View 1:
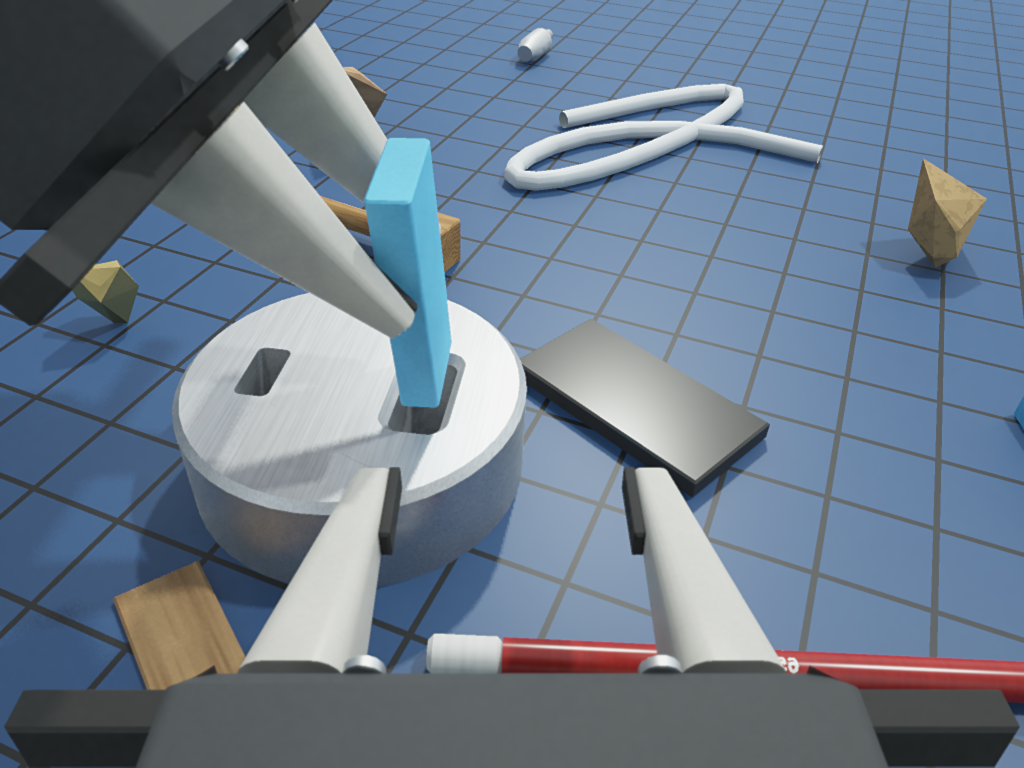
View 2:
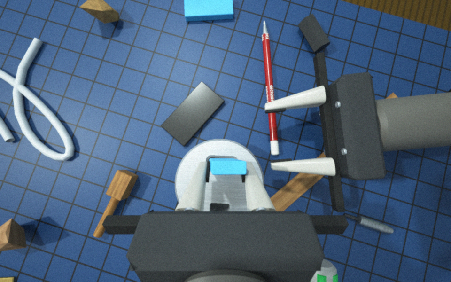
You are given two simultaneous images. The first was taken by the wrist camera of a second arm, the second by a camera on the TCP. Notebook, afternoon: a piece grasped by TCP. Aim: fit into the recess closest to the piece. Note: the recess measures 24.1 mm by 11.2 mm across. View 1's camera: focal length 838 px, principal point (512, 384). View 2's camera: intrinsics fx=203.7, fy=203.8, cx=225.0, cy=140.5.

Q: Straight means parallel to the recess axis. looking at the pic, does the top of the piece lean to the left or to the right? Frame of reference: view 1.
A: left
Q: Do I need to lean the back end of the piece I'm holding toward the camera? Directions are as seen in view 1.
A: No.
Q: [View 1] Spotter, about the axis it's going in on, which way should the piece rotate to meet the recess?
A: Clockwise
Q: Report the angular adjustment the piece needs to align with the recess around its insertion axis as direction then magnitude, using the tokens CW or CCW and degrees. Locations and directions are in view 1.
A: CW 3
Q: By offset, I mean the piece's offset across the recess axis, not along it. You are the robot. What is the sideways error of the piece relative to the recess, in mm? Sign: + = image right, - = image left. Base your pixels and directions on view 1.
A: +1 mm
